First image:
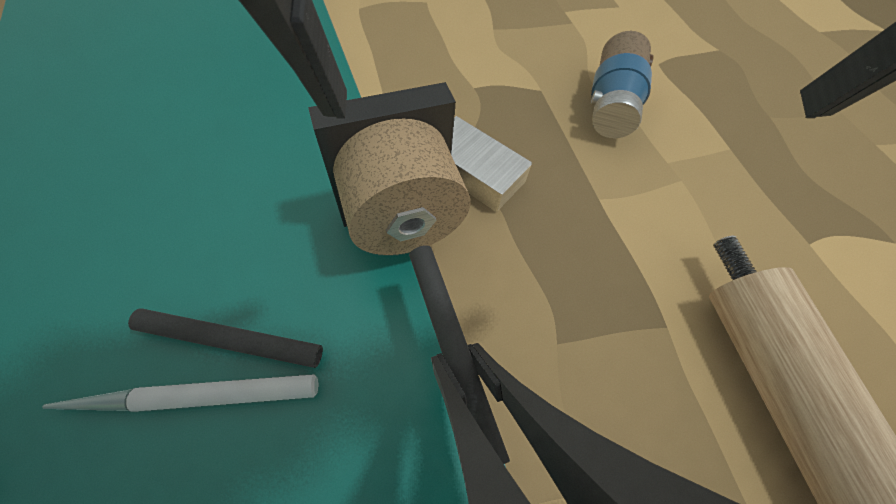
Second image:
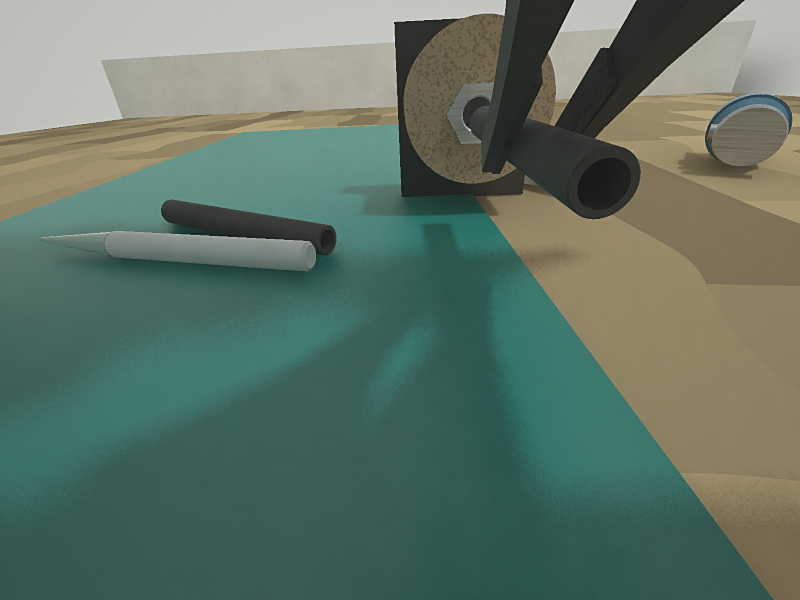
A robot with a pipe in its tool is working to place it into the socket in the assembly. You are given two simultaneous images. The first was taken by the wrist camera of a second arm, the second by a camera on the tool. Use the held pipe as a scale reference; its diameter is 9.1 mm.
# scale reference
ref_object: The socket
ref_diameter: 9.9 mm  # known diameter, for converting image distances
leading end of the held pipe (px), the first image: (420, 252)
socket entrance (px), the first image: (411, 226)
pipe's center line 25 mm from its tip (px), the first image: (441, 310)
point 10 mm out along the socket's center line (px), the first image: (419, 247)
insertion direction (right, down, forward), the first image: [-0.32, -0.83, 0.45]
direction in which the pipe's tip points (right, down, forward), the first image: [-0.32, -0.83, 0.45]
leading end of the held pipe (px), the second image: (484, 122)
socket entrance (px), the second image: (478, 114)
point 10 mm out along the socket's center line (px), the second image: (484, 116)
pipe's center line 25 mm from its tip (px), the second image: (504, 133)
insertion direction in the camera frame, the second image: [0.00, -0.51, 0.86]
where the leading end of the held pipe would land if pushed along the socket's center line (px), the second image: (478, 119)
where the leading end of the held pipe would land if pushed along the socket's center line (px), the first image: (412, 228)
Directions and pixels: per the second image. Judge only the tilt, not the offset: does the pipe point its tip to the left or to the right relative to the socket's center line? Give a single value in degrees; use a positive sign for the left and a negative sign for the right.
0
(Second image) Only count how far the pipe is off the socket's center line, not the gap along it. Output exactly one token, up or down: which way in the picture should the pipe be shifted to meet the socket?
up
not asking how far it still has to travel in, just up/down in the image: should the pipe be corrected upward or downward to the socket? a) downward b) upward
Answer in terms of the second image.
b
